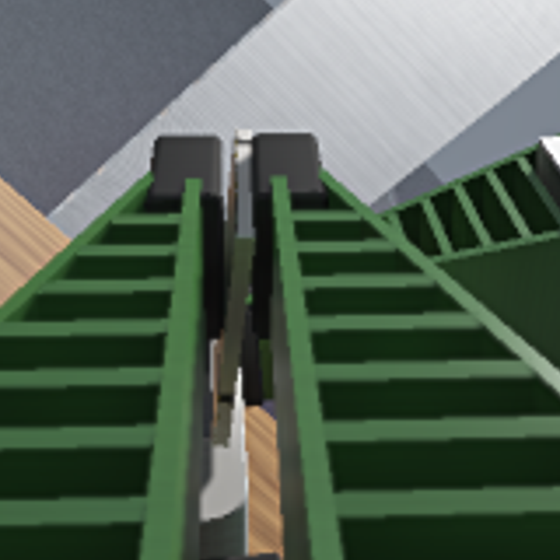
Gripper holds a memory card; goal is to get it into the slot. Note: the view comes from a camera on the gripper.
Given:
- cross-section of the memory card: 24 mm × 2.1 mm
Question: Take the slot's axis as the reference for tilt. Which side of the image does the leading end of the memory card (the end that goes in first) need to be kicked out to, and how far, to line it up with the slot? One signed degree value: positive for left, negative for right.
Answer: -6°
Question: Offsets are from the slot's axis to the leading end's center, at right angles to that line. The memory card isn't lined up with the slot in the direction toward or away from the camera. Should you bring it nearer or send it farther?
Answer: Farther
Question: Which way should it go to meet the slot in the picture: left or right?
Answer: Left
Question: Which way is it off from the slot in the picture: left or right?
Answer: Right
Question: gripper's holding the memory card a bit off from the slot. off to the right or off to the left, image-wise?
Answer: to the right
